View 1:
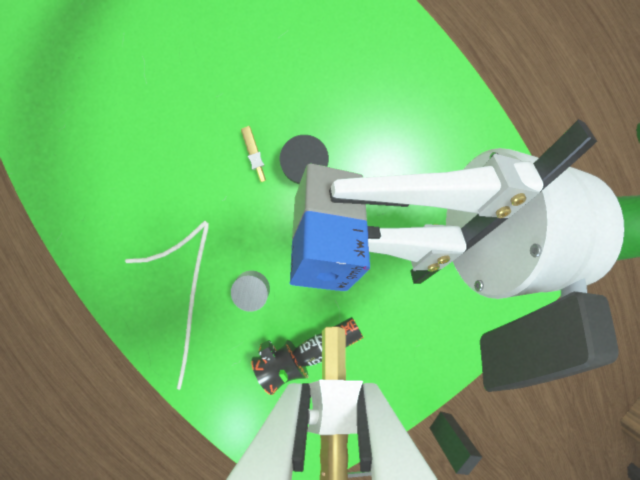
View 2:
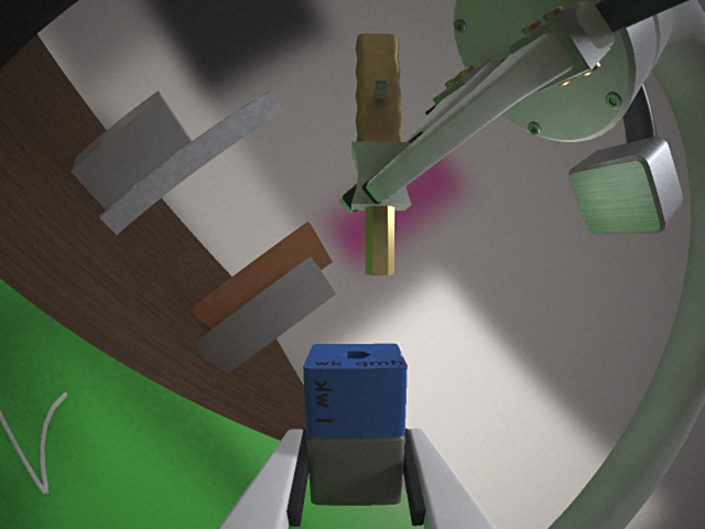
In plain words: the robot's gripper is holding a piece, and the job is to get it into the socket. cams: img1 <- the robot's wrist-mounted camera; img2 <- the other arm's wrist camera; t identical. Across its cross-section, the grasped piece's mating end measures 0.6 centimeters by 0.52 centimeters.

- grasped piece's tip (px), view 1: (333, 329)
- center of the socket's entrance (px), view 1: (327, 276)
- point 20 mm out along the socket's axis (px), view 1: (327, 345)
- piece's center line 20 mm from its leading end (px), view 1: (333, 408)
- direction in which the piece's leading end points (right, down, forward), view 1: [0.01, -0.87, 0.50]
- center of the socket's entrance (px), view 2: (355, 354)
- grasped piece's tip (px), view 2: (379, 274)
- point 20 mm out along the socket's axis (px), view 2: (354, 258)
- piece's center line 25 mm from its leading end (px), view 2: (379, 153)
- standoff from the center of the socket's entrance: 17 mm
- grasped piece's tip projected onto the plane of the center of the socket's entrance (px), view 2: (379, 354)
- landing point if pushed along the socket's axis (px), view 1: (333, 269)
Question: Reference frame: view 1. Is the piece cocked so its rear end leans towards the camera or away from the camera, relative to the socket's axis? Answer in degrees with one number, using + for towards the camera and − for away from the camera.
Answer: 1
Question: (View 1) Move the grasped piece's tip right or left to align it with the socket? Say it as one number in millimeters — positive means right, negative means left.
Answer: -2
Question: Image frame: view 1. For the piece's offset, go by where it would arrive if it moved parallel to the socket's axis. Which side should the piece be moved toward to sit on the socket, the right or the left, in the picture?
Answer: left
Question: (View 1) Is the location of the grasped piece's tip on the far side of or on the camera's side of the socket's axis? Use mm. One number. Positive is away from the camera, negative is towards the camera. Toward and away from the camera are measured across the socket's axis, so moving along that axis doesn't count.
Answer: -5
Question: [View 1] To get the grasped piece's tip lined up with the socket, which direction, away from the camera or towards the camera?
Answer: away
